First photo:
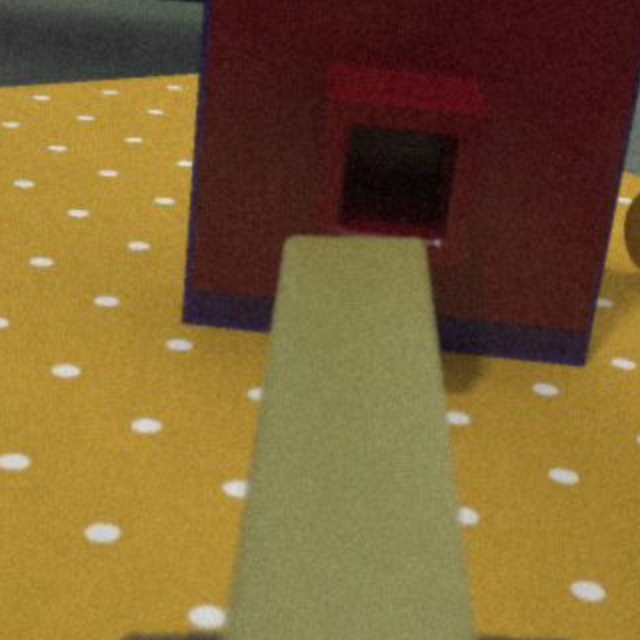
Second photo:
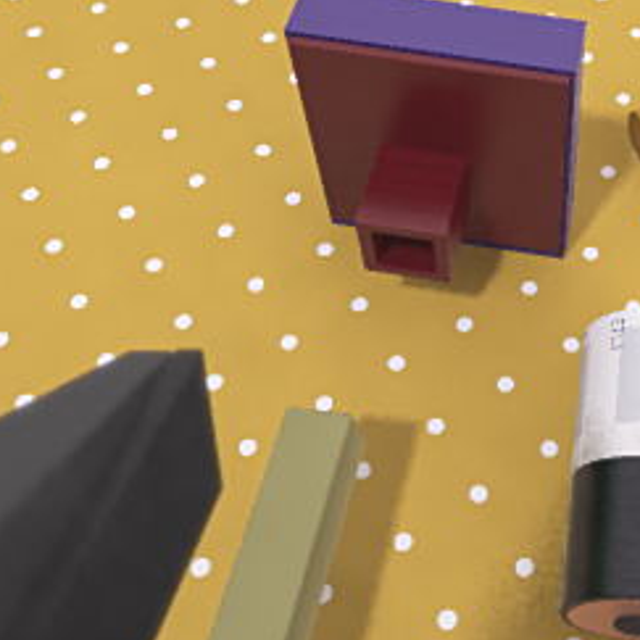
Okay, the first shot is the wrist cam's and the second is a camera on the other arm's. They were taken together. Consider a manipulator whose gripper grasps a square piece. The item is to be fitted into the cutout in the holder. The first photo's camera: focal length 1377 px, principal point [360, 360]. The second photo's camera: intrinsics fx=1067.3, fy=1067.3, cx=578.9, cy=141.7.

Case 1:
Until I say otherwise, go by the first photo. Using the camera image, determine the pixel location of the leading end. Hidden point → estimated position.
[354, 301]
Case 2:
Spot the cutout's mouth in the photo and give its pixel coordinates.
[398, 185]
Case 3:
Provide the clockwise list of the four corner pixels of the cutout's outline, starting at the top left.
[349, 124], [460, 137], [445, 243], [337, 231]
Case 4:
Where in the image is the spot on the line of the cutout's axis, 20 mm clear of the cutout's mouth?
[402, 234]
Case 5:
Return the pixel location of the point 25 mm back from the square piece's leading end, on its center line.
[352, 409]
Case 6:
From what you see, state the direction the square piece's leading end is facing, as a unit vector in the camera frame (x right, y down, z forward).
[0.00, -0.40, 0.92]
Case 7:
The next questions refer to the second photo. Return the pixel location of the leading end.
[327, 423]
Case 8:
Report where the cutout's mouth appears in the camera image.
[403, 253]
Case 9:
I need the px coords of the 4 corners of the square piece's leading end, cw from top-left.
[288, 406], [351, 413], [364, 440], [305, 432]
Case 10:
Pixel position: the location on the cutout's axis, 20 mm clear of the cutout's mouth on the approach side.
[380, 332]
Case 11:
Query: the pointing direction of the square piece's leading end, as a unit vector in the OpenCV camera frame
[0.15, -0.78, 0.61]
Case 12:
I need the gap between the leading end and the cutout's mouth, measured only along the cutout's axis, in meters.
0.041
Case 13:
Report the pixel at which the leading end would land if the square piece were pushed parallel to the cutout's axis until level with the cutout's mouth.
[380, 251]
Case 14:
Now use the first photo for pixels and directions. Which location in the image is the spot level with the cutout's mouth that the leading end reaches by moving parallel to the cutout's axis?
[356, 185]
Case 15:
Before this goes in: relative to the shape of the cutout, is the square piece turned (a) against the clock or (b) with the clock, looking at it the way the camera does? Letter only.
a
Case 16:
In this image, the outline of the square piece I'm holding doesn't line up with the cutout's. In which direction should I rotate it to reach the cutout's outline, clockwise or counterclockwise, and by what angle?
Clockwise, 6°.
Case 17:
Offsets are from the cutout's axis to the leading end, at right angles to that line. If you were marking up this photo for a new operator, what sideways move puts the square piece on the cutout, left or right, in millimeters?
Right, 5 mm
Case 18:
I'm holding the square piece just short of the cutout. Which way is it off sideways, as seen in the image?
Left.
